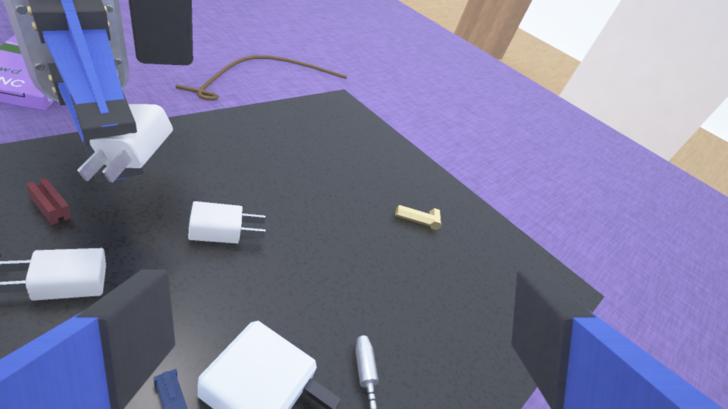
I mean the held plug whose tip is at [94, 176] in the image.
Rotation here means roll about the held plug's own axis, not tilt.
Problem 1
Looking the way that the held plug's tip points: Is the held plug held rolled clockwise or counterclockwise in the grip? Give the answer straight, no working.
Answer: Clockwise
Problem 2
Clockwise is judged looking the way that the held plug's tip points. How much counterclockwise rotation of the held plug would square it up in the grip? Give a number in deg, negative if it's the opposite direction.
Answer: 22
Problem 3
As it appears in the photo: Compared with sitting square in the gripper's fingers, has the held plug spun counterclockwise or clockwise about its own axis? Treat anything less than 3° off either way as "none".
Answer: Counterclockwise
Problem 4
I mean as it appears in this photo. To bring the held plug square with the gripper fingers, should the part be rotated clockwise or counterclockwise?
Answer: Clockwise
